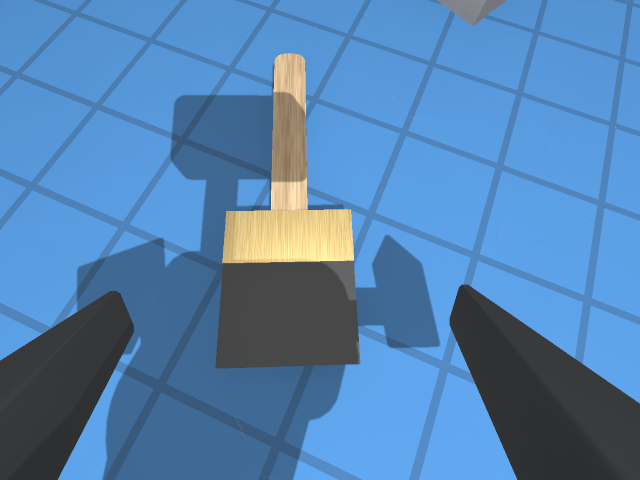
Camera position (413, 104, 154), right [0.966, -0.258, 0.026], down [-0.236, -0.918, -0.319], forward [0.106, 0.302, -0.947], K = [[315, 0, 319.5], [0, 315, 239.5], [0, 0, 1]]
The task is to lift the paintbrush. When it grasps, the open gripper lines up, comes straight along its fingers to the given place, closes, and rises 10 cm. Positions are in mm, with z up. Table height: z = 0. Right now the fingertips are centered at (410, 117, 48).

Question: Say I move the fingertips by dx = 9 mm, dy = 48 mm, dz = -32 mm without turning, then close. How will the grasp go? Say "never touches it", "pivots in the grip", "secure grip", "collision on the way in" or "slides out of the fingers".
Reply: secure grip

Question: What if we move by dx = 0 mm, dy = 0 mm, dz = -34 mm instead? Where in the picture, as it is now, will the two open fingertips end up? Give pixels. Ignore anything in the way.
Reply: (170, 319) and (420, 314)

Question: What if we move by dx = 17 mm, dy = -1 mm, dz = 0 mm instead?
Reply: (180, 300) and (500, 294)

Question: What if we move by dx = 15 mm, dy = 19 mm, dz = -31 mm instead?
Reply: (198, 267) and (438, 264)

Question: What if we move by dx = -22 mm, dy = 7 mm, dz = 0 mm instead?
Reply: (56, 307) and (386, 300)
